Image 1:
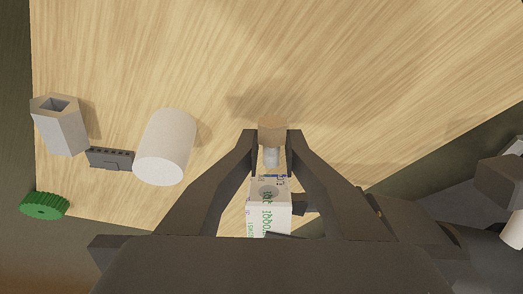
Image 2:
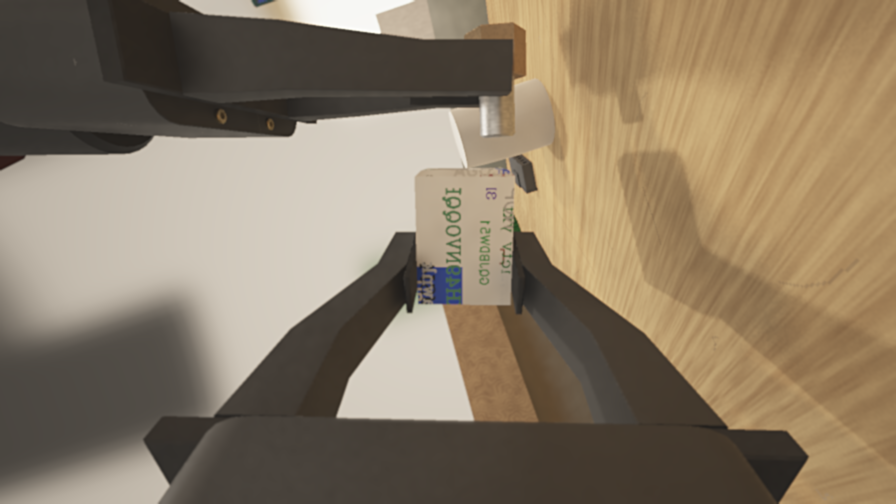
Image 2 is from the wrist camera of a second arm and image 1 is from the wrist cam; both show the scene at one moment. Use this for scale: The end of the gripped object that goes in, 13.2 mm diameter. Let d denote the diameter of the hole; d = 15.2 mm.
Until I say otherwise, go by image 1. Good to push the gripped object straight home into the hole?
Not yet. Swing the gripped object's back end 3° away from the camera, pivoting on its leading end. Shift the gripped object 1.5 mm left and 18.1 mm towards the camera. Then slide it straight in.
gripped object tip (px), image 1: (271, 163)
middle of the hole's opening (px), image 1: (268, 191)
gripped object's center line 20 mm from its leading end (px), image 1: (271, 141)
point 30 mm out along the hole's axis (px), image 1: (268, 156)
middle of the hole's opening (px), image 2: (451, 169)
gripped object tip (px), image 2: (497, 136)
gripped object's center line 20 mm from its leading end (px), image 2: (496, 80)
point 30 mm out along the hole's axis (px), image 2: (450, 88)
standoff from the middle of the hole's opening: 12.0 mm
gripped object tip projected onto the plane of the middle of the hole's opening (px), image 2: (497, 168)
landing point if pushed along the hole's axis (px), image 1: (270, 176)
